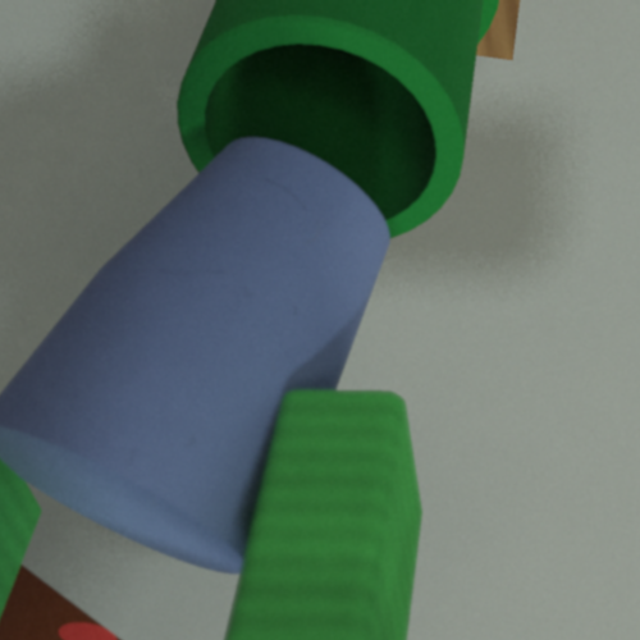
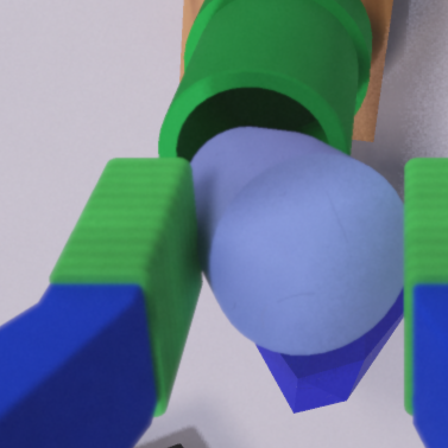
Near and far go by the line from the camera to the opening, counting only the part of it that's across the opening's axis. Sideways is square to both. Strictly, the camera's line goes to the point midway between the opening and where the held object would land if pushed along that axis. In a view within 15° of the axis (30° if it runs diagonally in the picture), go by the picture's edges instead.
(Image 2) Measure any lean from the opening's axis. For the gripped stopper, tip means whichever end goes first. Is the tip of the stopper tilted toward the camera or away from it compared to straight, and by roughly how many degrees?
Away from the camera, 19°
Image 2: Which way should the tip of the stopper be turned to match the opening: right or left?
Right
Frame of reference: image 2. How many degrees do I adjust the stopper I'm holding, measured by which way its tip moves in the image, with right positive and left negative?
17°
